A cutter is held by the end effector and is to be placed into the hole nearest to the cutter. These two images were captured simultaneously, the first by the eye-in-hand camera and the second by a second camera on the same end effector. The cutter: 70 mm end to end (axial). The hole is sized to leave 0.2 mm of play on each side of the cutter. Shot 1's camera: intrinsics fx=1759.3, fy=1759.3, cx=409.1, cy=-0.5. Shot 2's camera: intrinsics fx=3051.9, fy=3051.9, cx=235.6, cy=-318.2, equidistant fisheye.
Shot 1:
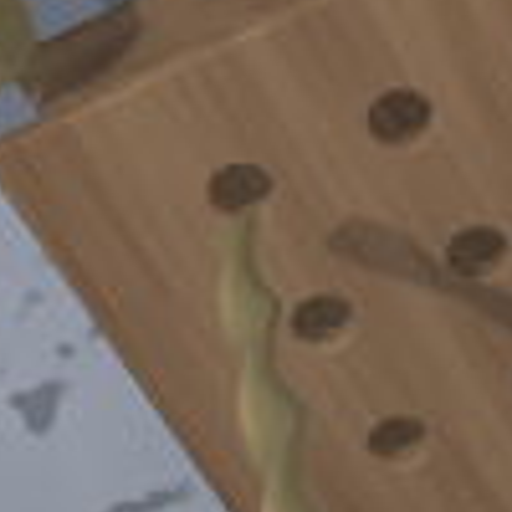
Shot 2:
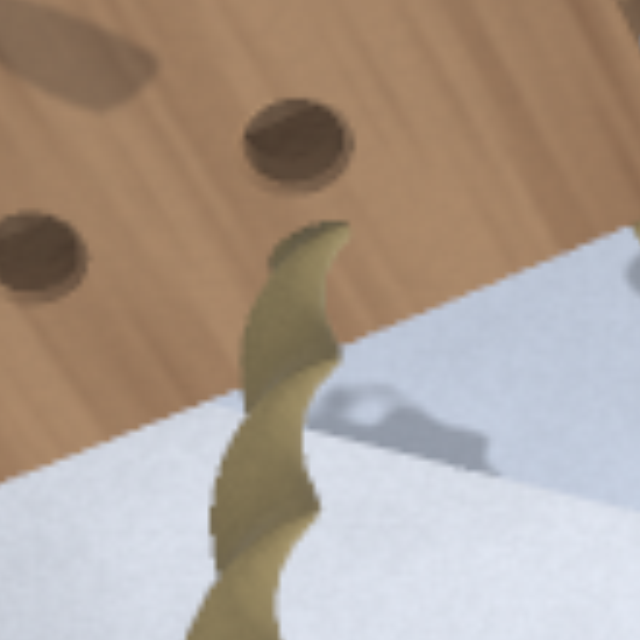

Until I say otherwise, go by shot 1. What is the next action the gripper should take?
Tilt the cutter's back end 9 degrees left and 4 degrees toward the camera, pivoting on its leading end. Move the cutter 1.1 mm away from the camera. Then push it straight in.
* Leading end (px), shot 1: (235, 230)
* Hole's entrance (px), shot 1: (242, 194)
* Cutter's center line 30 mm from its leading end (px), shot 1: (285, 480)
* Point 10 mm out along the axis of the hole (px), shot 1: (238, 255)
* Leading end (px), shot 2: (309, 246)
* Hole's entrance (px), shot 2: (293, 146)
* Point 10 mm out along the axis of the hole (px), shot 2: (306, 255)
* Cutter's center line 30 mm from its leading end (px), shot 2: (250, 597)
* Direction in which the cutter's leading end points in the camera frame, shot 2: [0.11, -0.36, 0.93]
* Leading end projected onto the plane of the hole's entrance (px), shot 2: (299, 163)
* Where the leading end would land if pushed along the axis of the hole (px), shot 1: (238, 183)
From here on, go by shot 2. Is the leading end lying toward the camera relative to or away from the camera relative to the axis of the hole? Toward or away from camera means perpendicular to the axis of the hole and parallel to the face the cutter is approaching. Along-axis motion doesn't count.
Away
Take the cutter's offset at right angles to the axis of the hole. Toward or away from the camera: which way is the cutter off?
Away from the camera
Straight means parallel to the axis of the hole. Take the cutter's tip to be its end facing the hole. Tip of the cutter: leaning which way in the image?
Right
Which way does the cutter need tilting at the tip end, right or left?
Left
